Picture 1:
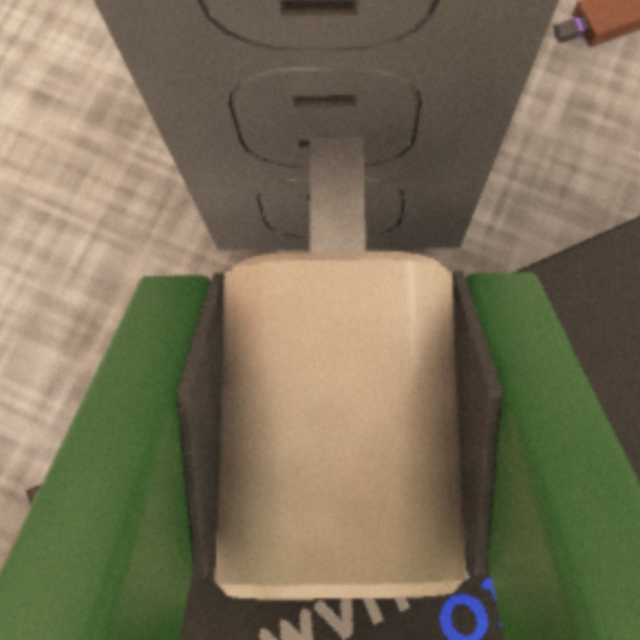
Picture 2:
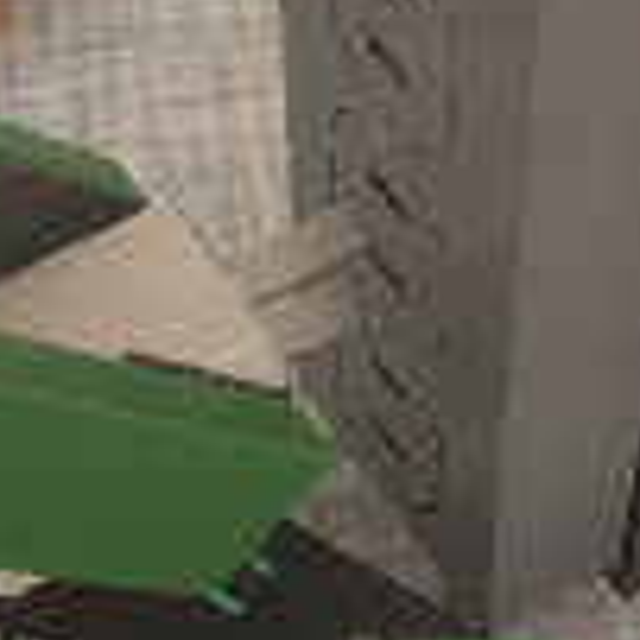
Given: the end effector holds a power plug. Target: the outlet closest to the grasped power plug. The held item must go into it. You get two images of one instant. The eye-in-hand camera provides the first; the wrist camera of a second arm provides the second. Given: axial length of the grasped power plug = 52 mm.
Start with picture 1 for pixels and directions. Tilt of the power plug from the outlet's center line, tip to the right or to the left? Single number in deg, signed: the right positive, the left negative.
0
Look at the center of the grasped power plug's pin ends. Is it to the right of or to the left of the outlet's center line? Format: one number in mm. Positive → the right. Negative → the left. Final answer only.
1.4
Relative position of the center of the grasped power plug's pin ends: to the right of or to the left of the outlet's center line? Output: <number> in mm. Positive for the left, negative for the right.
-1.4
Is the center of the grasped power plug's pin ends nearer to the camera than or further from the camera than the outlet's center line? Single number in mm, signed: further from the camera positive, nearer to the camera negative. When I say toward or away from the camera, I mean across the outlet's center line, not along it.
0.2
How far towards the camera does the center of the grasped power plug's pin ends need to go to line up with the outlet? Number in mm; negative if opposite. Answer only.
0.2
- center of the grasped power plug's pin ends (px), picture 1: [337, 156]
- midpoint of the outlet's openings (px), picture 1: [326, 123]
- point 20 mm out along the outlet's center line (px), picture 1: [327, 273]
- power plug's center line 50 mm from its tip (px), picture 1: [341, 572]
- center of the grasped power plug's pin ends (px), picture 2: [359, 262]
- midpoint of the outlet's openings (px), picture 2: [387, 235]
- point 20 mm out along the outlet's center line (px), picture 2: [229, 314]
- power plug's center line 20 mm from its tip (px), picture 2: [199, 342]
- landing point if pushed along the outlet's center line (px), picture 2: [394, 245]
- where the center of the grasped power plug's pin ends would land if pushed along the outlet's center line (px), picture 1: [337, 124]
